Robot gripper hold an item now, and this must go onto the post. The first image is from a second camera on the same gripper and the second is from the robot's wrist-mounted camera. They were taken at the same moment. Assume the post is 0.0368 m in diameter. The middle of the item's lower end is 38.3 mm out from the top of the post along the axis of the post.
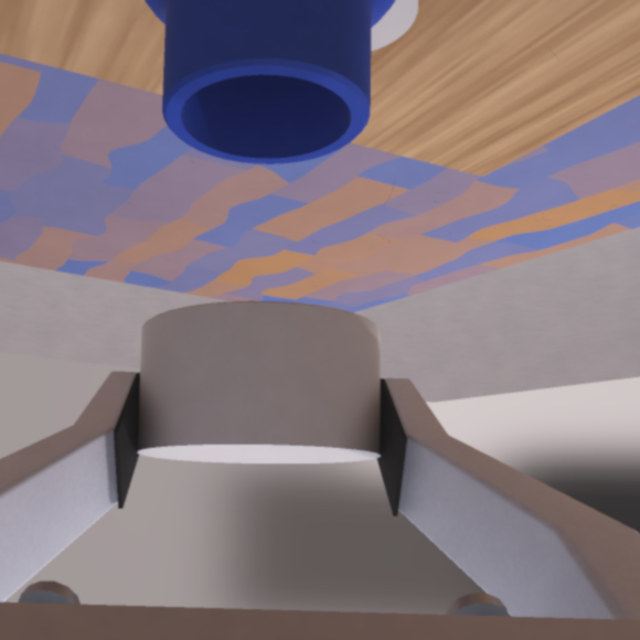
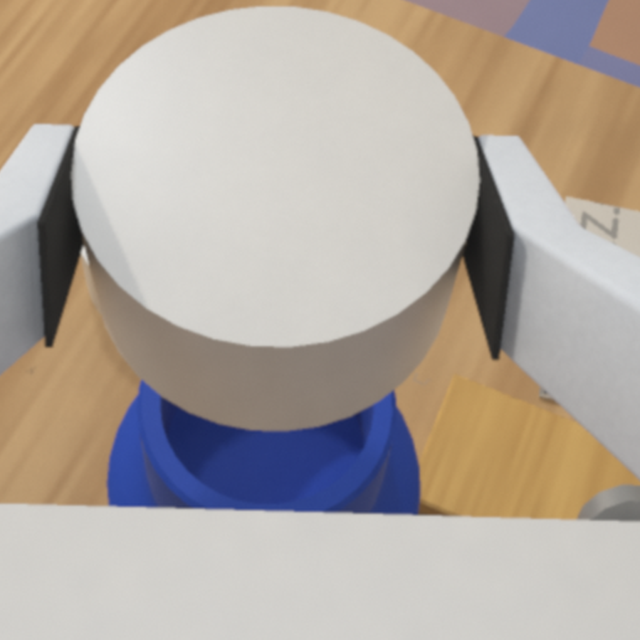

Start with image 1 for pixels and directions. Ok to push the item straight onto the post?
Yes. It's lined up and straight, so slide it straight on.
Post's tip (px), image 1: (265, 121)
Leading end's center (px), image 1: (260, 333)
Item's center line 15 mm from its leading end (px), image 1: (259, 419)
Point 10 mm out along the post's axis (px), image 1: (264, 175)
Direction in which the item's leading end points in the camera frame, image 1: [0.02, -0.99, 0.12]
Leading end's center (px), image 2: (272, 264)
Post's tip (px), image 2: (266, 400)
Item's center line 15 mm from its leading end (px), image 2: (274, 195)
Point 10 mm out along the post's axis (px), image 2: (268, 370)
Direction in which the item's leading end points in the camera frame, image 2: [0.01, 0.52, 0.85]
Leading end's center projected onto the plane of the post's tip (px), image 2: (267, 401)
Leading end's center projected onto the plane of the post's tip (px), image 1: (265, 120)
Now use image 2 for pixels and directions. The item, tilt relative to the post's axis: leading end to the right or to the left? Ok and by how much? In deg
1° right
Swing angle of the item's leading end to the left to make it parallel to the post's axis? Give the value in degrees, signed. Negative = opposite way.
1
